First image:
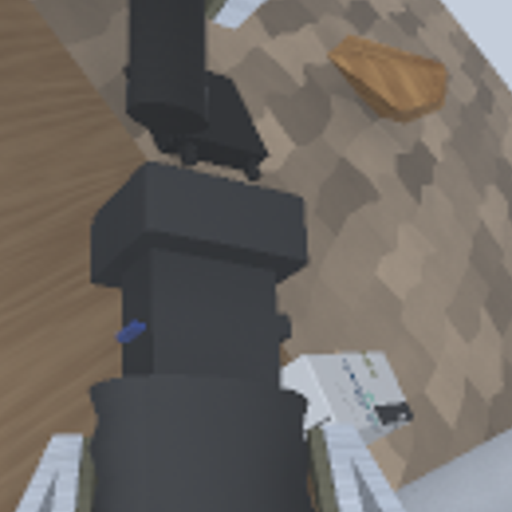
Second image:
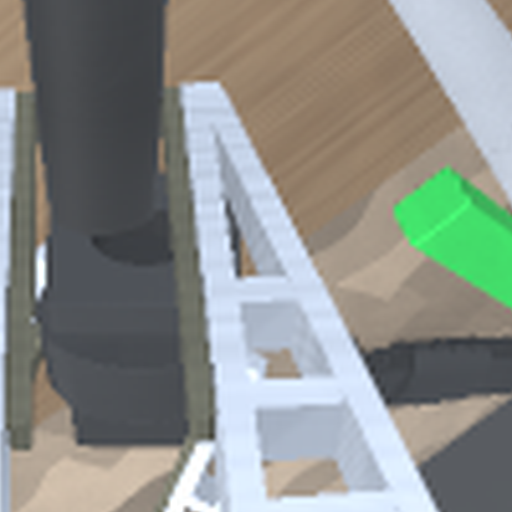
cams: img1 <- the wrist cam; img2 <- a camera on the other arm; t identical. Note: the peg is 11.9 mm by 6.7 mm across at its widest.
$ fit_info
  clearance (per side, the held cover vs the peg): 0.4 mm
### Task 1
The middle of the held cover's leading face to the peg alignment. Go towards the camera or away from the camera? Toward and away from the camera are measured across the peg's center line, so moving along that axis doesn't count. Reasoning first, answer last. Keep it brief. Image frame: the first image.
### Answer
The first image: leading end at (196, 206), peg at (168, 118)
The second image: leading end at (143, 236), peg at (102, 207)
Let g be the gap along the axis, d the offset away from the first image's camera, and s the offset to the right in the first image
s ≈ 3.5 mm
In the first image it looks 11.7 mm out along the axis: 0.85 g + 0.53 d - 0.01 s = 11.7
In the second image it looks 3.7 mm out along the axis: 0.42 g - 0.78 d + 0.46 s = 3.7
Solving: g = 11.6 mm, d = 3.6 mm
Final answer: towards
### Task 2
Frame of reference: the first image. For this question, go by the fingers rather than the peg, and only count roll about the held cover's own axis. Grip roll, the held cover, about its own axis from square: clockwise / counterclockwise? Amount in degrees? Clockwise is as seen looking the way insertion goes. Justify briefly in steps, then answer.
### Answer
Across its leading end, its midline runs from (115, 190) to (271, 223)
Square in the fingers, that would run from (108, 210) to (284, 204)
So it's rolled about 29° clockwise
Final answer: 29° clockwise
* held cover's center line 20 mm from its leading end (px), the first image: (201, 351)
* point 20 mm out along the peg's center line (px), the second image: (104, 274)
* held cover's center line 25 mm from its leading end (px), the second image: (141, 308)
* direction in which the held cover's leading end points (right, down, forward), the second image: [0.02, -0.49, -0.87]
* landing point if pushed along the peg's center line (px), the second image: (145, 195)
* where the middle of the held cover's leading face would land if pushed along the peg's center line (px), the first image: (194, 131)
